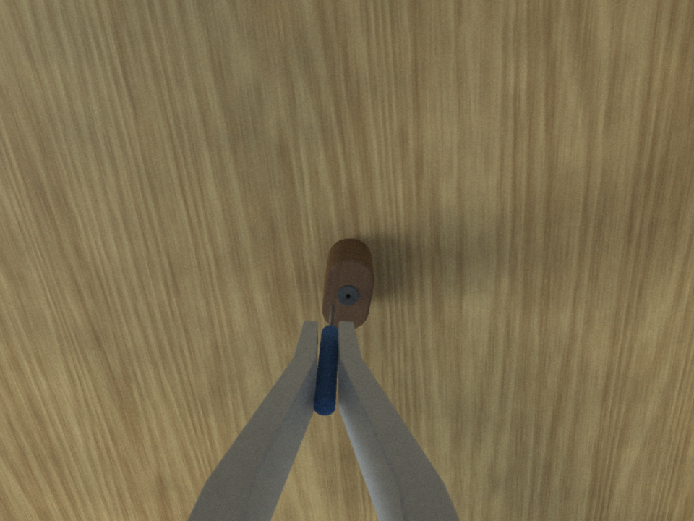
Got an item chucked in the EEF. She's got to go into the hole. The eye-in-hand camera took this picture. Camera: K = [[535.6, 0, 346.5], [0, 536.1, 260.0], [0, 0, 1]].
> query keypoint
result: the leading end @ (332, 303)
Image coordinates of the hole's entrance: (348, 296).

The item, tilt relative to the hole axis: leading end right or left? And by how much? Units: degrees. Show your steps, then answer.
Leading end at (332, 303)
50 mm back along its center line: (326, 378)
If it were straight, that would be at (330, 376)
The difference has a component of 4.0 px left
At about 2.97 px/mm, that's 4.0 / 2.97 = 1.3 mm
Its tail end leans asin(1.3 / 50) = 1° that way, so its leading end points right
=> Right, 1 degree
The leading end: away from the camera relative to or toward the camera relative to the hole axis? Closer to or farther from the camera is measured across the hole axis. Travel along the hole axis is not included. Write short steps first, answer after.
Leading end at (332, 303), hole at (348, 296)
Gap along the axis ≈ 2.6 mm
Pushed straight in, it lands at (332, 300)
Its miss has a component of 4.4 px away from the camera
Scale that way ≈ 2.07 px/mm
Offset = 4.4 / 2.07 = 2.1 mm
=> Away
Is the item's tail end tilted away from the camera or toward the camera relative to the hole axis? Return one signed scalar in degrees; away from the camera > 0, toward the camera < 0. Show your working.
Leading end at (332, 303)
50 mm back along its center line: (326, 378)
If it were straight, that would be at (330, 376)
The difference has a component of 2.2 px away from the camera
At about 2.43 px/mm, that's 2.2 / 2.43 = 0.9 mm
Its tail end leans asin(0.9 / 50) = 1° that way, so its leading end points toward the camera
=> 1
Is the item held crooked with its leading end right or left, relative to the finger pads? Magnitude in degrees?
Right, 2 degrees
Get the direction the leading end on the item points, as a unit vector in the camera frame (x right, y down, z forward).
[0.02, -0.43, 0.90]
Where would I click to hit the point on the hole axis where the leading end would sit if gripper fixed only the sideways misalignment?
(348, 299)
